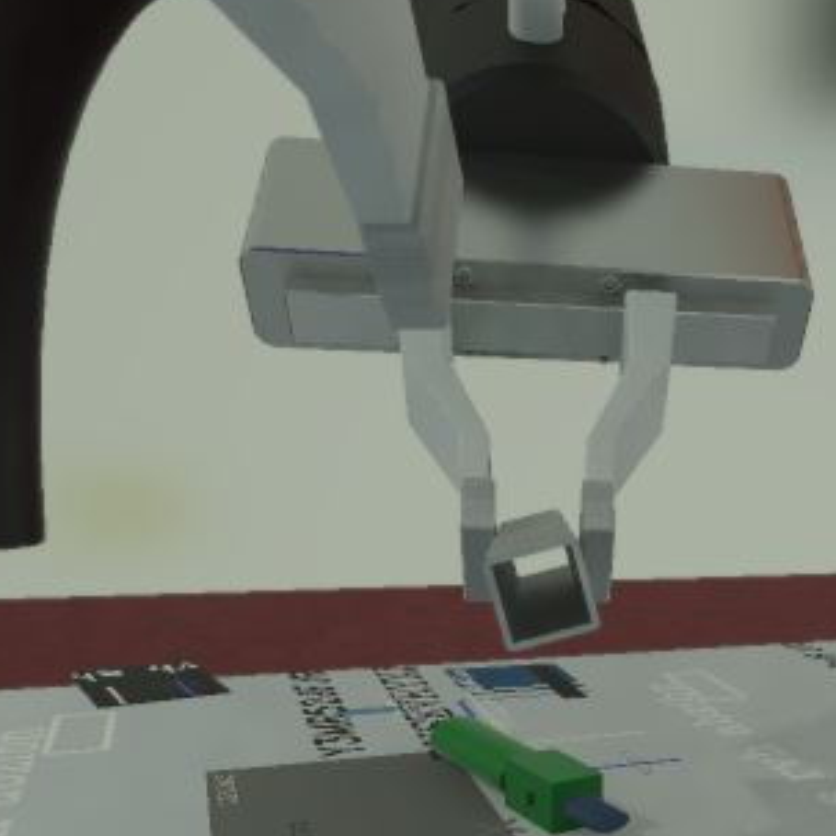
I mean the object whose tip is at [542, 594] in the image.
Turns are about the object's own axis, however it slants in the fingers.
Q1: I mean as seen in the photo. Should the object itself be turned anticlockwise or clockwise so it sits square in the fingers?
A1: Clockwise

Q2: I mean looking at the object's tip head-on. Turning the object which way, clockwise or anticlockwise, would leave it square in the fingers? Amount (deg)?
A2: Clockwise, 16°

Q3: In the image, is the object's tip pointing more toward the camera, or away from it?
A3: Toward
